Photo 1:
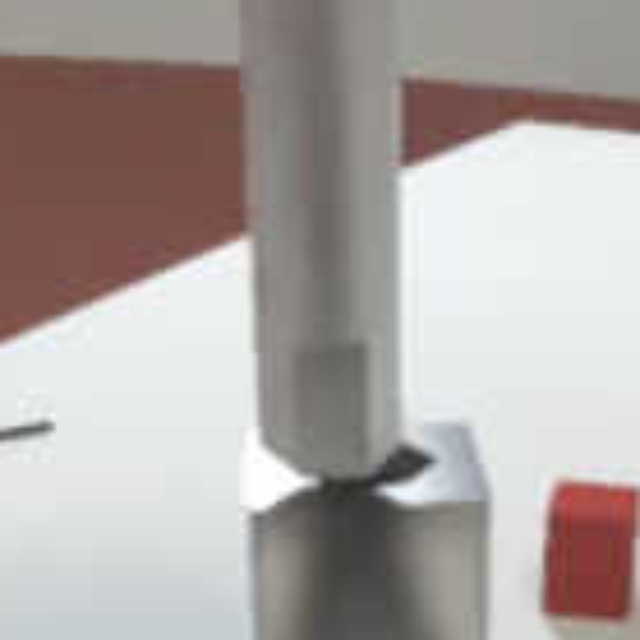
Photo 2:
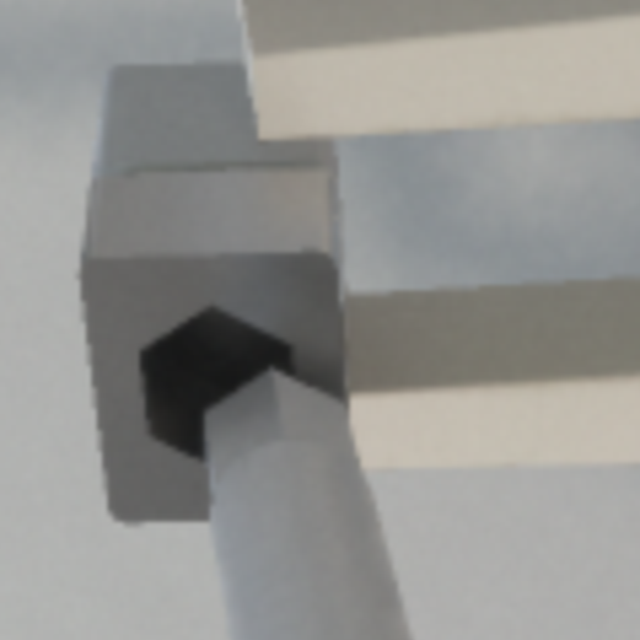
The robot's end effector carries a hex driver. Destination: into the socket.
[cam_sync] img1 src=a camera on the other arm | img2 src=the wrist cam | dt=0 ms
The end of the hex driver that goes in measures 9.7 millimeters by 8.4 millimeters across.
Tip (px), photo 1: (330, 453)
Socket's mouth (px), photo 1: (364, 461)
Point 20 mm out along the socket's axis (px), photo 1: (360, 178)
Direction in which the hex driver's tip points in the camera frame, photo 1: [0.03, 0.86, 0.51]
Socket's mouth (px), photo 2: (219, 391)
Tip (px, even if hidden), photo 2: (276, 442)
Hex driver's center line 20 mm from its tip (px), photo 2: (312, 604)
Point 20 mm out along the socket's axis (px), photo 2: (213, 548)
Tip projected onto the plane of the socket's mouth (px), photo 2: (276, 428)
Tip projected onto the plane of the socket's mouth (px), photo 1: (331, 480)
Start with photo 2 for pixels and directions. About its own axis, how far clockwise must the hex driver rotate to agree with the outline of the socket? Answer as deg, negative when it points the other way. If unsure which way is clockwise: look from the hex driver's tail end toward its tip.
-0.3
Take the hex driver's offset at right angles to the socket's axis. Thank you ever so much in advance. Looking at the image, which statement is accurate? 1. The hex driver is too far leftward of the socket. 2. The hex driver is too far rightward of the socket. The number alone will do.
2
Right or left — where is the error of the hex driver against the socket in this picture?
Right
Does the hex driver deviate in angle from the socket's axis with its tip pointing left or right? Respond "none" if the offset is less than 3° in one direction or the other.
Left
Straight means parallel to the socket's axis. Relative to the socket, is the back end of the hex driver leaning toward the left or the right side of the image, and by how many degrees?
Toward the right side, 6.0 degrees
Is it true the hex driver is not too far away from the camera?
No
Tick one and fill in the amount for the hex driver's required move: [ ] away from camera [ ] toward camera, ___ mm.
Toward camera, 2.1 mm
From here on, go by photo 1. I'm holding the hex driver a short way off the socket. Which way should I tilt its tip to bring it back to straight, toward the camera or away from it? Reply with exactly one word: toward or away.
toward
